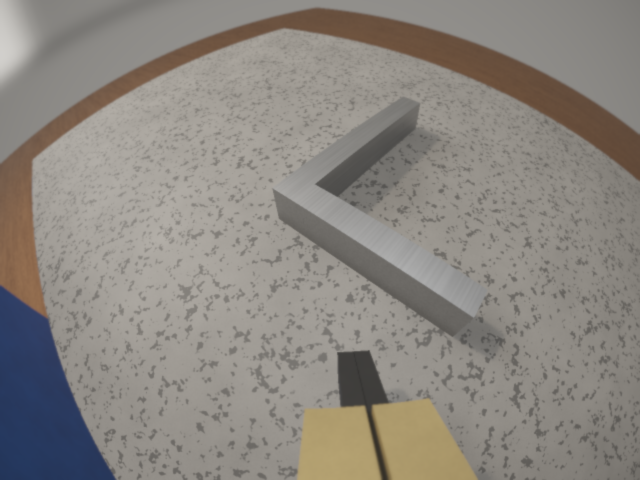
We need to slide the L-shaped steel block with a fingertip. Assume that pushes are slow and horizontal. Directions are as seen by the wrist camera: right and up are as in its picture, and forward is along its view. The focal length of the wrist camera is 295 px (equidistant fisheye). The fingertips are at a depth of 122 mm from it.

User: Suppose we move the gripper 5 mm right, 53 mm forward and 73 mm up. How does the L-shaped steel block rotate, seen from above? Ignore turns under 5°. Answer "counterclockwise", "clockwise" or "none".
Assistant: none

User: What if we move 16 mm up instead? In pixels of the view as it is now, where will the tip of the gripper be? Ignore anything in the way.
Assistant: (354, 330)

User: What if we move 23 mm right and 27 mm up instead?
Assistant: (406, 303)
